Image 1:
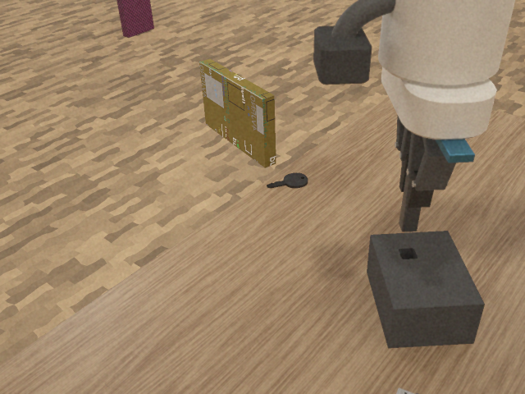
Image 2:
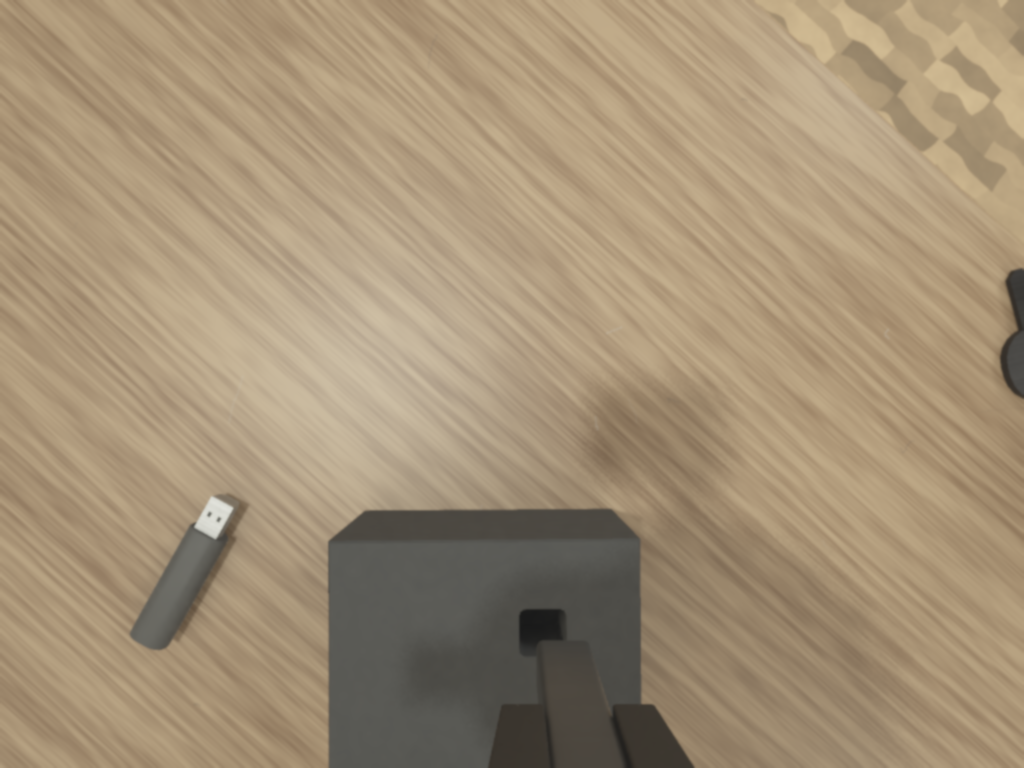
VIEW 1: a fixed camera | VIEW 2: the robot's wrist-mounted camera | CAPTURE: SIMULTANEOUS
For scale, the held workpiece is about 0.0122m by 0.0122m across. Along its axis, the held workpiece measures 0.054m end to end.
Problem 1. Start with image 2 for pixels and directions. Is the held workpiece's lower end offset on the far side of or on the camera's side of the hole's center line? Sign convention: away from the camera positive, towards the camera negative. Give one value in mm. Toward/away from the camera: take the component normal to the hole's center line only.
-1.8

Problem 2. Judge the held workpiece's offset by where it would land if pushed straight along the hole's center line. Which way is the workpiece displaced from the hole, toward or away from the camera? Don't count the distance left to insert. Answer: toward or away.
toward

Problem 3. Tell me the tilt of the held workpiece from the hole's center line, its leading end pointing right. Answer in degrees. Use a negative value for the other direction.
0.9

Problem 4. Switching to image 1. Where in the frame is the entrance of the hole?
(408, 253)

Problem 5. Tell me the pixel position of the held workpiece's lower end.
(407, 227)

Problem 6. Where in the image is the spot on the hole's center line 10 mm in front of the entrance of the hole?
(409, 244)

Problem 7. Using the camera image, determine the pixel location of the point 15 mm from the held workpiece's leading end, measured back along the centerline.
(410, 212)

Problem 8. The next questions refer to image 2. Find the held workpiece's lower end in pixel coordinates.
(563, 665)

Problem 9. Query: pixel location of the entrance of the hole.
(542, 633)

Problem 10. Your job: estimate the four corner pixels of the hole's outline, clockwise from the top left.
(519, 609), (566, 609), (566, 656), (519, 657)

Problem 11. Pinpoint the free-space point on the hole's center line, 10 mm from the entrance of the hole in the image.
(545, 648)

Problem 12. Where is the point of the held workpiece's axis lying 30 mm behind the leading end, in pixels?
(578, 744)

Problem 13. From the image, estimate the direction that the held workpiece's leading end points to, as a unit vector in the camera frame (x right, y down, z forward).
[0.00, 0.00, 1.00]

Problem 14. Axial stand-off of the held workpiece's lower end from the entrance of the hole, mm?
24.7 mm

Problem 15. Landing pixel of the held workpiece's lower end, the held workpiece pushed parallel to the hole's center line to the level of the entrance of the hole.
(553, 623)

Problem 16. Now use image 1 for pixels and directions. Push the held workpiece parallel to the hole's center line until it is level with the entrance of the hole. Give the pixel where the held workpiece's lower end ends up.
(404, 251)
